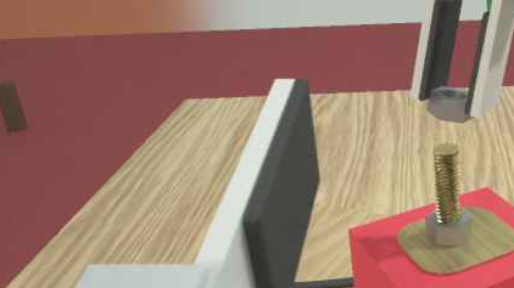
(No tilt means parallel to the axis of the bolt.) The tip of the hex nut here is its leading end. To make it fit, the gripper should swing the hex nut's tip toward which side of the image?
Right
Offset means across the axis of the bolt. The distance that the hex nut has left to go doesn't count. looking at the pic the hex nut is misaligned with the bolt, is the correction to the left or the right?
to the left
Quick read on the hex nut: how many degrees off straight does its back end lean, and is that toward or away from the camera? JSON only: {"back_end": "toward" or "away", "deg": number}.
{"back_end": "away", "deg": 3}
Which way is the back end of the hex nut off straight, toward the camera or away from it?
Away from the camera, by 3°.
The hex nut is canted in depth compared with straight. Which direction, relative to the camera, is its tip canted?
Toward the camera
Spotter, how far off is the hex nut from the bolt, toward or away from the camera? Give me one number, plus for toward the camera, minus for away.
-7 mm
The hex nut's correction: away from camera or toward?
Toward the camera.
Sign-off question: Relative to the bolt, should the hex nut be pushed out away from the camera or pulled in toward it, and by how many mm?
In toward the camera, 7 mm
